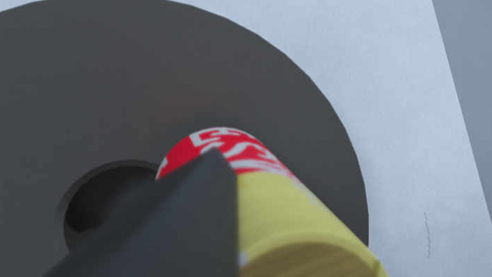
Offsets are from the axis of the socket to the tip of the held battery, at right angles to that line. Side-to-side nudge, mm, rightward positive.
-20.0 mm
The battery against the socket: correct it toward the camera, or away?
away
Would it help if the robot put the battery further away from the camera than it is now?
Yes
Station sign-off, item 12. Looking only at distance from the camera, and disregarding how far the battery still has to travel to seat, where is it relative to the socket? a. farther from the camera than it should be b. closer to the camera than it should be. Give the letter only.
b
